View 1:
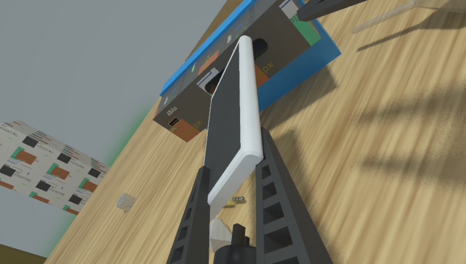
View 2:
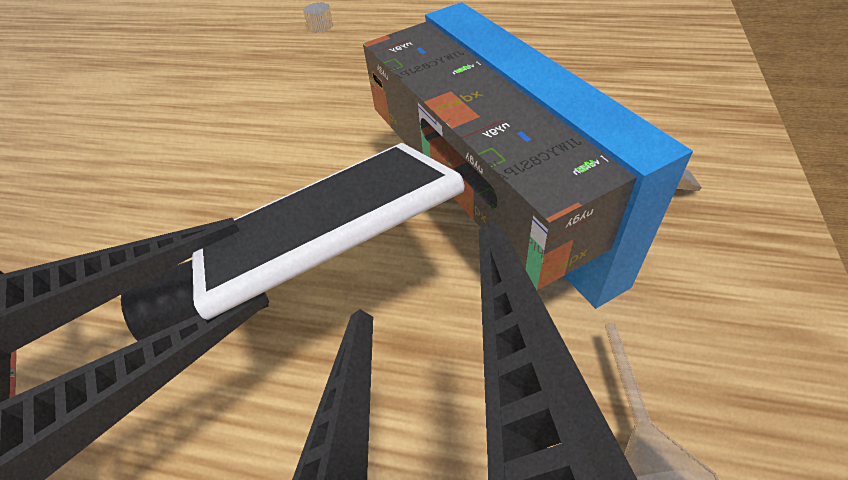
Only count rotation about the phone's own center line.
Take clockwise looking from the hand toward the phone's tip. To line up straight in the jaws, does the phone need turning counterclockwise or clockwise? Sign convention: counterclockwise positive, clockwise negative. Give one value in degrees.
-21.1
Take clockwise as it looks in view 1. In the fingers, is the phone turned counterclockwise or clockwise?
counterclockwise
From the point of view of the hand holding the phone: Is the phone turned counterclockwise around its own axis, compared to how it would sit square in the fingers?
yes
